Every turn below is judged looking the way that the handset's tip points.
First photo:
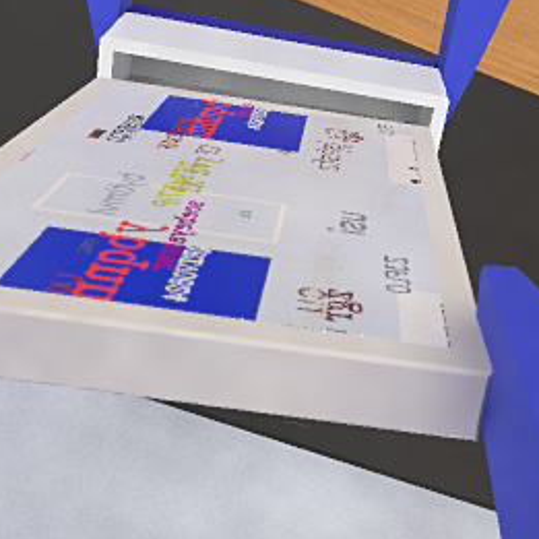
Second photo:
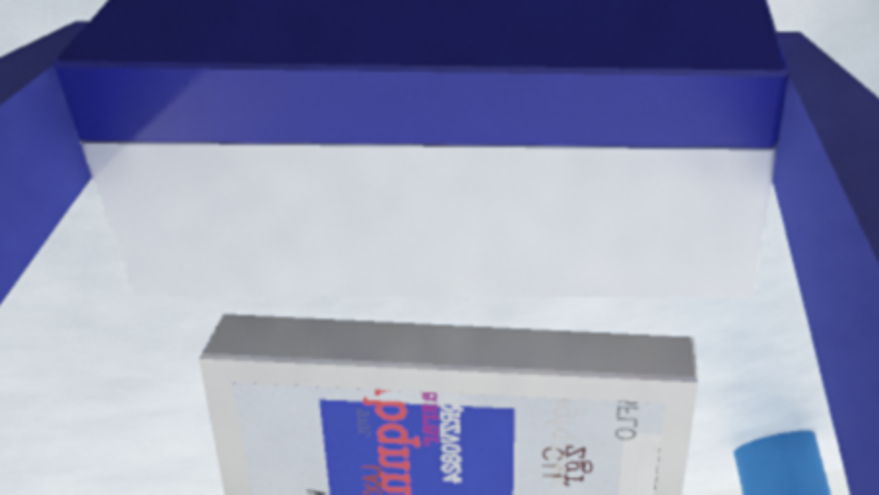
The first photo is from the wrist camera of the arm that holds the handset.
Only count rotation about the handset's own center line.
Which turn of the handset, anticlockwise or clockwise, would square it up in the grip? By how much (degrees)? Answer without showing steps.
6° anticlockwise

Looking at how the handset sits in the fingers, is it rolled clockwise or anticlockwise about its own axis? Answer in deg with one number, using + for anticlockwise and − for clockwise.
-6
